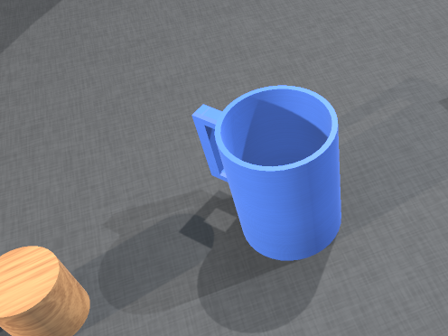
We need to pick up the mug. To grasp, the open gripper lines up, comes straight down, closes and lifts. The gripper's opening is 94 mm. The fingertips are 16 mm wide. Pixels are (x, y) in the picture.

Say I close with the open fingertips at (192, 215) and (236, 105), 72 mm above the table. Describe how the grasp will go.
It's held firmly, and lifts cleanly.
